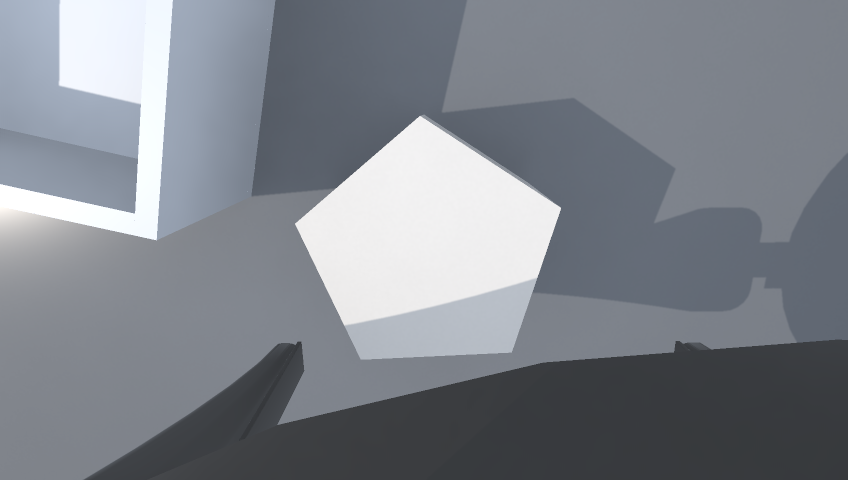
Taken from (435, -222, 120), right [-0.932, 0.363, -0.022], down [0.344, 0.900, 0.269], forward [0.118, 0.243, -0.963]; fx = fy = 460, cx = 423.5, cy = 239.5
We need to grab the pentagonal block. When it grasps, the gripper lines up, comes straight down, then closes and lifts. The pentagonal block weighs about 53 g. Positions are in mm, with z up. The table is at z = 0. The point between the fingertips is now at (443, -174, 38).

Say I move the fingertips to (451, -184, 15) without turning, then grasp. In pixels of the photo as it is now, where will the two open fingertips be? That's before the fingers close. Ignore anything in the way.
(279, 288) and (582, 286)

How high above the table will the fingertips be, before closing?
15 mm

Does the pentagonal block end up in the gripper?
Yes.
